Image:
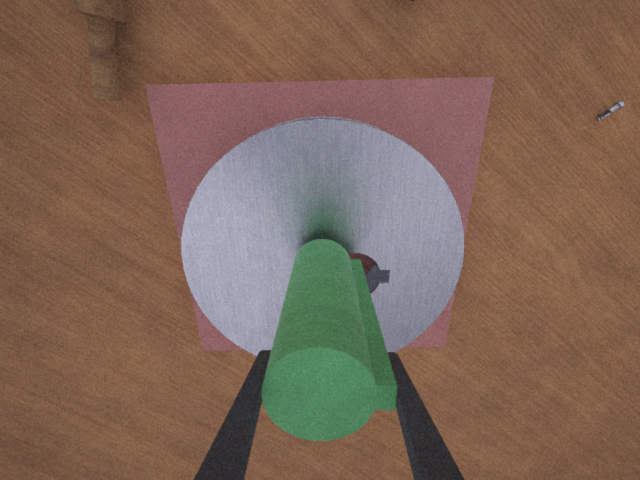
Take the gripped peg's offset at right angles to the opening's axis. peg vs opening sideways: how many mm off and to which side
21 mm, left
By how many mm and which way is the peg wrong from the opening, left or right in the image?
21 mm left
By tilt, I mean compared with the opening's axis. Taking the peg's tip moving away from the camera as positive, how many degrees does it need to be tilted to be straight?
-7°
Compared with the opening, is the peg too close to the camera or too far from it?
Too close
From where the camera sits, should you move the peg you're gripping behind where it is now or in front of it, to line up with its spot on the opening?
Behind
